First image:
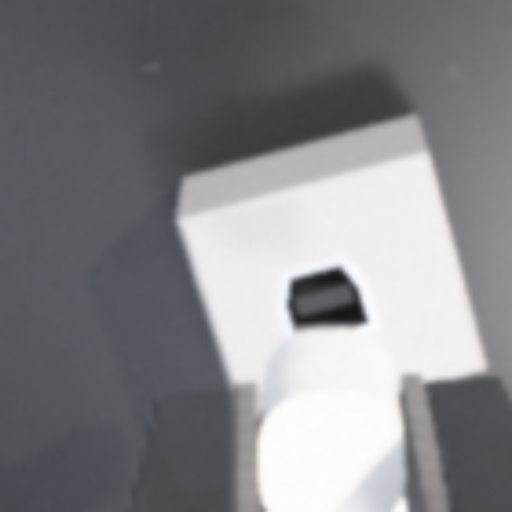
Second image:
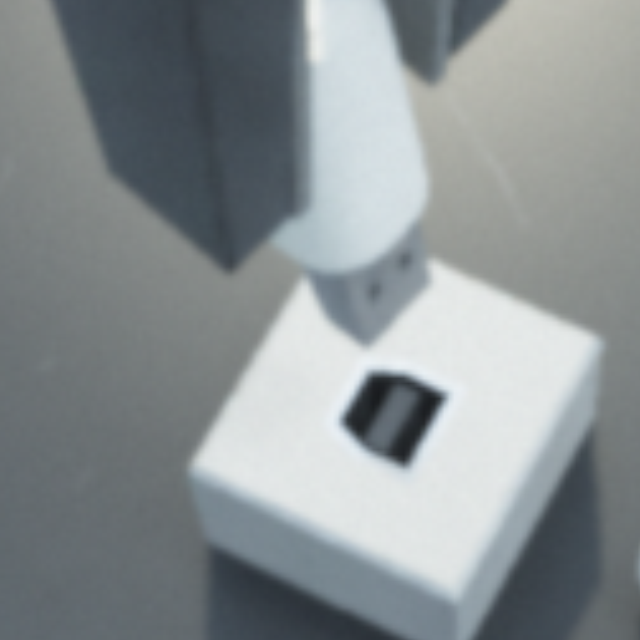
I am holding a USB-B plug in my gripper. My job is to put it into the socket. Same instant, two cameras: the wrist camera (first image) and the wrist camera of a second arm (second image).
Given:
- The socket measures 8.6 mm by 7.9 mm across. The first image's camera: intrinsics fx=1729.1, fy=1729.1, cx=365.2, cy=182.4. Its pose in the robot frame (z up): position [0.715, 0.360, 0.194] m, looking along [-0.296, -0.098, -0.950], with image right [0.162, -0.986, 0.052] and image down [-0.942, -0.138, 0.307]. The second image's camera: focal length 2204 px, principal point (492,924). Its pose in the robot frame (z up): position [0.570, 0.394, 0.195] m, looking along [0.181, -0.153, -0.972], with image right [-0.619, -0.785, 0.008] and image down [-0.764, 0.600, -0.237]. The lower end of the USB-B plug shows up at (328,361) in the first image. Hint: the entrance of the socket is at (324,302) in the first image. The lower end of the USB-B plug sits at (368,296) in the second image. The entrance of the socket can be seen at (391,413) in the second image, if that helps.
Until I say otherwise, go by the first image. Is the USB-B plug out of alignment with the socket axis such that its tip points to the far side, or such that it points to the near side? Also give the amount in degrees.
Far side, 9°

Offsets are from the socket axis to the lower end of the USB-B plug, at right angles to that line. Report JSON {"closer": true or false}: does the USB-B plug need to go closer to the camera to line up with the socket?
{"closer": false}

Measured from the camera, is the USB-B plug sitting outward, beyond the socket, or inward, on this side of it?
Inward

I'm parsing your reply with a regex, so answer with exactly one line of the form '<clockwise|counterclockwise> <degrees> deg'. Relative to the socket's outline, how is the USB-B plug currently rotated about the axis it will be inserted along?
clockwise 14 deg

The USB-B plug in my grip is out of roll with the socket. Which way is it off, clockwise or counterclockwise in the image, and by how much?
Clockwise, by 14°.

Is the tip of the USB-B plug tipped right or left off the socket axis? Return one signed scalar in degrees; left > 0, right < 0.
0
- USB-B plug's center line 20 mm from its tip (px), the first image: (330,417)
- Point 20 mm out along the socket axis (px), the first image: (330,377)
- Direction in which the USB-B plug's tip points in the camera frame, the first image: [-0.03, -0.15, 0.99]
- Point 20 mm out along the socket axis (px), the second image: (381,298)
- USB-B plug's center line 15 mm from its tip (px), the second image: (332,175)
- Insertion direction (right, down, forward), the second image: [-0.01, 0.24, 0.97]
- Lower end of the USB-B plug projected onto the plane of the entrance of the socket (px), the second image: (378,405)
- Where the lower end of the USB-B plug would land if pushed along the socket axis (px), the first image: (322,291)

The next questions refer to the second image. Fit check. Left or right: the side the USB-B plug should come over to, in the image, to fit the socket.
Right

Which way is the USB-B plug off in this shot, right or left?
It's off to the left.
